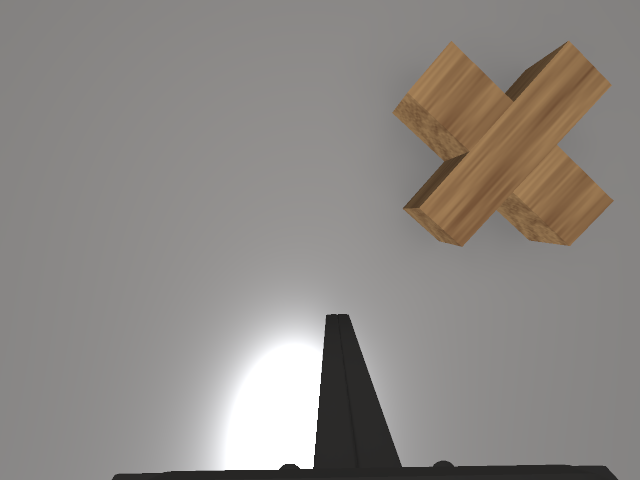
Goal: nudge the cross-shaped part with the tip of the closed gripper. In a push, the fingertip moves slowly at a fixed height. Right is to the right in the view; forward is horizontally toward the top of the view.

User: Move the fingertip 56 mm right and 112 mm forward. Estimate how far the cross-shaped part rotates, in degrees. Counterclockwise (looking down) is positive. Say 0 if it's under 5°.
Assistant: -42

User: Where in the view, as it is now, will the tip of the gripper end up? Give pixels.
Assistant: (447, 108)

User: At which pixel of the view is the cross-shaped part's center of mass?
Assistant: (495, 153)

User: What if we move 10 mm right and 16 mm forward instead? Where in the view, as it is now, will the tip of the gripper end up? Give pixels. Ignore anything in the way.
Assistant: (355, 290)
